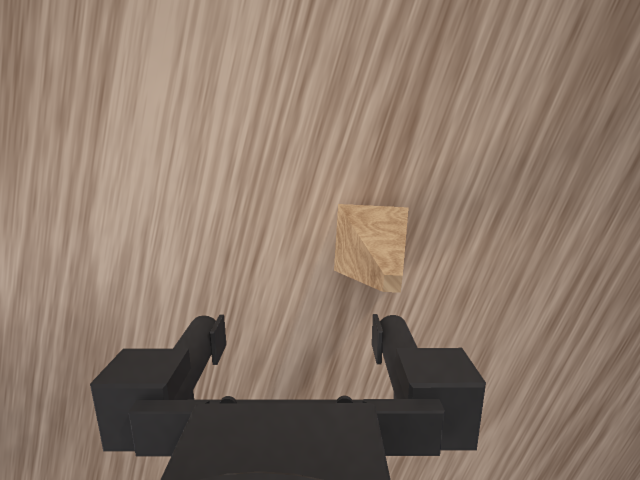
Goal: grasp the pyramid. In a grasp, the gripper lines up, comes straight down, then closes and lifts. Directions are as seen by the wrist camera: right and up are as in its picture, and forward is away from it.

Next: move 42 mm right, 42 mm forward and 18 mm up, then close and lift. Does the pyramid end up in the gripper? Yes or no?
Yes
